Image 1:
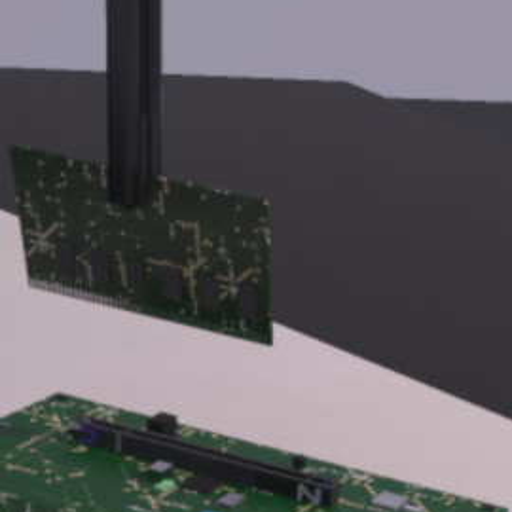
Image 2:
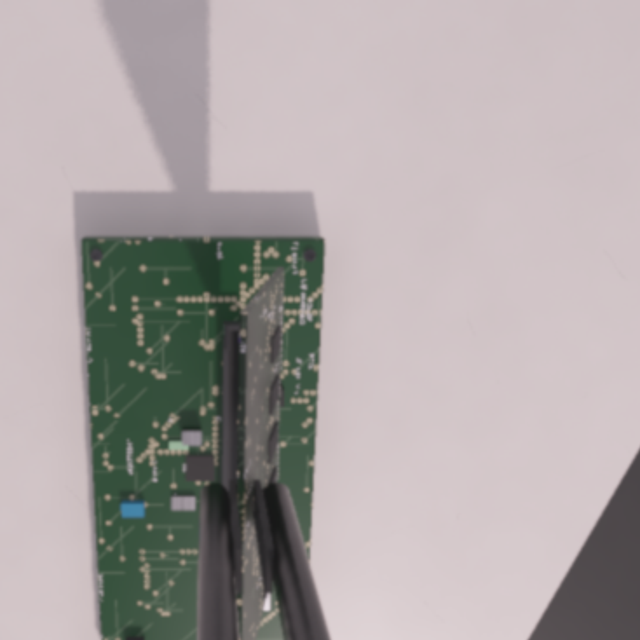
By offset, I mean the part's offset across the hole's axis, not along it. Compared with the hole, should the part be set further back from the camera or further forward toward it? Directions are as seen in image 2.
Further back
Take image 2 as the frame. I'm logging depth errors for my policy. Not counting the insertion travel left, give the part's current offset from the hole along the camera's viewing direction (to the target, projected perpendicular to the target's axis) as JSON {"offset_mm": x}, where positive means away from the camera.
{"offset_mm": -28.3}
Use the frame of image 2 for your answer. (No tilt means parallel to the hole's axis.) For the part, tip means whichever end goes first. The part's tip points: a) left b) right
b
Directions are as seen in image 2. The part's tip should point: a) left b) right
a
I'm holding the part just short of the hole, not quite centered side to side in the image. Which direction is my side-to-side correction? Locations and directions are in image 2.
Leftward.
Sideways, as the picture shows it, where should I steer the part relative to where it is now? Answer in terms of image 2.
Further left
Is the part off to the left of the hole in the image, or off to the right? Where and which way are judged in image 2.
It's off to the right.
